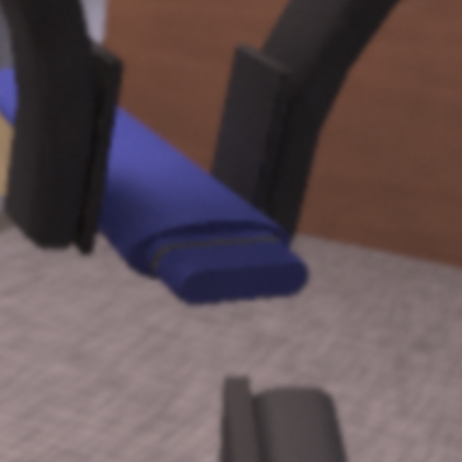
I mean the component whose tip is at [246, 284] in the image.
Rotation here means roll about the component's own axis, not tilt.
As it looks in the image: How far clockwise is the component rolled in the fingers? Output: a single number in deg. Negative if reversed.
-3

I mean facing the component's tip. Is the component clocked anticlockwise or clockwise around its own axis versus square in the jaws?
Anticlockwise

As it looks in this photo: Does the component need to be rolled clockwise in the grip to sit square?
Yes
